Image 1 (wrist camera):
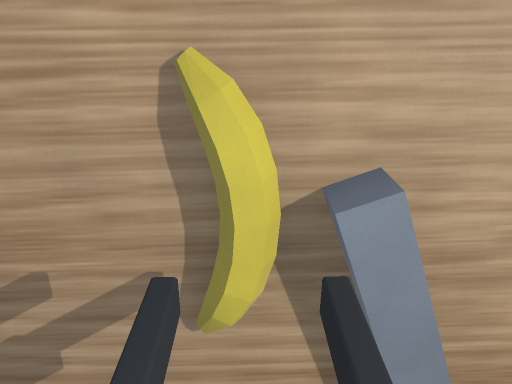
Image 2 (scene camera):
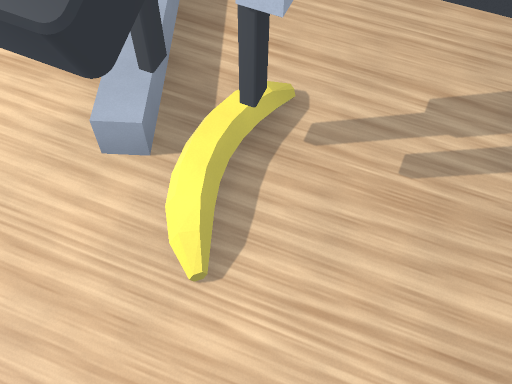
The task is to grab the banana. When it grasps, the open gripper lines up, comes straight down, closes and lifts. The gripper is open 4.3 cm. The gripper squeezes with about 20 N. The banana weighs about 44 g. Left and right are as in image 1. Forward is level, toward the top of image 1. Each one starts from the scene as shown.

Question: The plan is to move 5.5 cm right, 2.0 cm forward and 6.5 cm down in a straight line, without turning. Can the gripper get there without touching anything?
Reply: No.

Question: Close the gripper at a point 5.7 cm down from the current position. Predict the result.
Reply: It's held firmly, and lifts cleanly.

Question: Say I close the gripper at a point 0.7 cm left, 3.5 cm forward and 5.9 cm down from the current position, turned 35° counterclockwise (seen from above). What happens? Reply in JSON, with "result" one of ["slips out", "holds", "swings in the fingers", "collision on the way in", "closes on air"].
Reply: {"result": "holds"}

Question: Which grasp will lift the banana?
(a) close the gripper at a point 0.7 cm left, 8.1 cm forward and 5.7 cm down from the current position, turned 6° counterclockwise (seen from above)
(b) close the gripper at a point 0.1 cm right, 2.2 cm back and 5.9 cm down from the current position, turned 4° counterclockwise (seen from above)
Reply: (b)

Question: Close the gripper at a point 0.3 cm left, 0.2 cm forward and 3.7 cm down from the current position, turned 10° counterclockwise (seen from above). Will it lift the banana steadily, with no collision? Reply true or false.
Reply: false

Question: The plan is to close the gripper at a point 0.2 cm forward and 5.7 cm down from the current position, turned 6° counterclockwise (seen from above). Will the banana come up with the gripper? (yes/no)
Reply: yes
